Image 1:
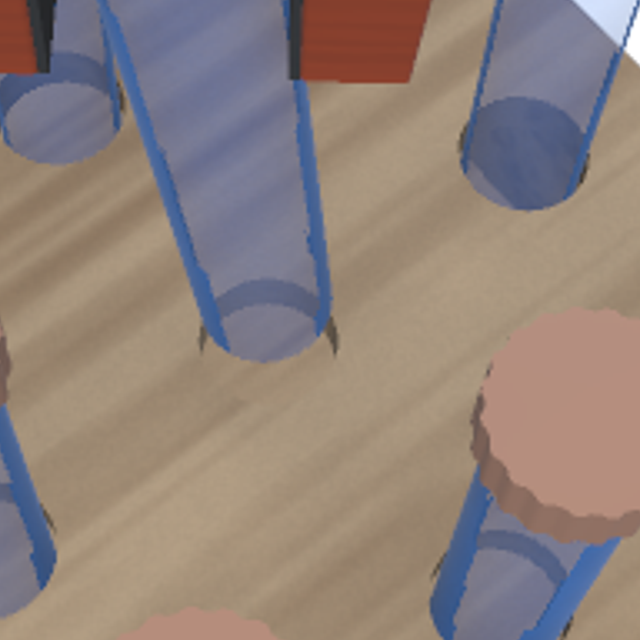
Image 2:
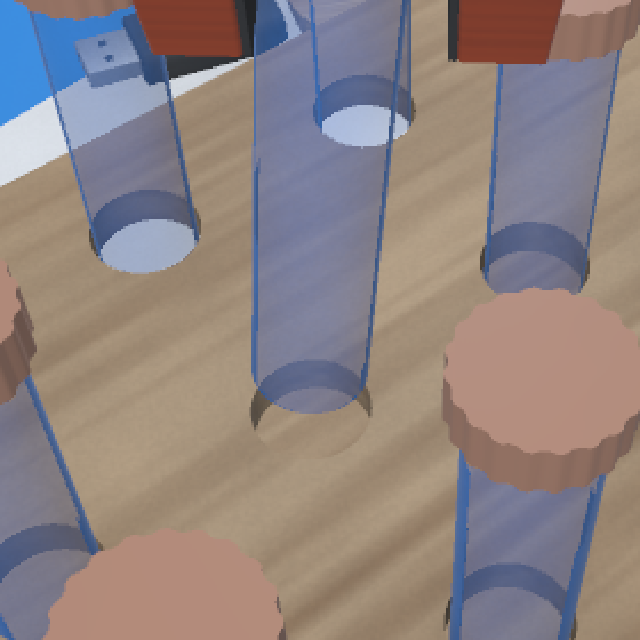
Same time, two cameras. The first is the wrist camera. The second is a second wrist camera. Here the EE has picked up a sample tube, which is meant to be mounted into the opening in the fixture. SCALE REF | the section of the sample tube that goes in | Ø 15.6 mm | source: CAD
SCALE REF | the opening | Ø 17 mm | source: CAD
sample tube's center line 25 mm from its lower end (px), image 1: [246, 212]
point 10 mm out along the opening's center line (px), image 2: [307, 367]
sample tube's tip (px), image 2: [309, 373]
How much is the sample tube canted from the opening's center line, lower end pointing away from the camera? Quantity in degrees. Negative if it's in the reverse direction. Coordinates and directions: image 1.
5
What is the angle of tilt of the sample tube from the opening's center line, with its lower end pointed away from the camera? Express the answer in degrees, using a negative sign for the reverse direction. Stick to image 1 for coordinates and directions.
5
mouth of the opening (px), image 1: [268, 340]
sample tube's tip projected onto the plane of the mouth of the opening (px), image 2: [313, 411]
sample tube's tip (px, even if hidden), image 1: [266, 302]
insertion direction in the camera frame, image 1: [-0.05, 0.36, 0.93]
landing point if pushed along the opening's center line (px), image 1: [265, 336]
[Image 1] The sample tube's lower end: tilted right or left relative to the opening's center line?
right
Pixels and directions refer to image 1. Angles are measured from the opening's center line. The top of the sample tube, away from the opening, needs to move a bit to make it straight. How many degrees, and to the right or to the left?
5° to the right
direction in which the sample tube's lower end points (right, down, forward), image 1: [0.04, 0.28, 0.96]
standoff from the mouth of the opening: 9.3 mm
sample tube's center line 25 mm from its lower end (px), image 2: [317, 240]
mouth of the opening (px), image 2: [311, 408]
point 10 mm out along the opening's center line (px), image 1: [269, 303]
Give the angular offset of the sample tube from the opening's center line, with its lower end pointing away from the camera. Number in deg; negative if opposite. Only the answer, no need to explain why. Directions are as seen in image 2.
-4
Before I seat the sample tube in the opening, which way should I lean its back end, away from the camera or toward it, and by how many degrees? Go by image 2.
Toward the camera, by 4 degrees.
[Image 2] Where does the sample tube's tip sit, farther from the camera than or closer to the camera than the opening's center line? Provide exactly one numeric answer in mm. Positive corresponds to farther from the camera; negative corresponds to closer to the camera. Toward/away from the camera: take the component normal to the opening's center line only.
-0.5
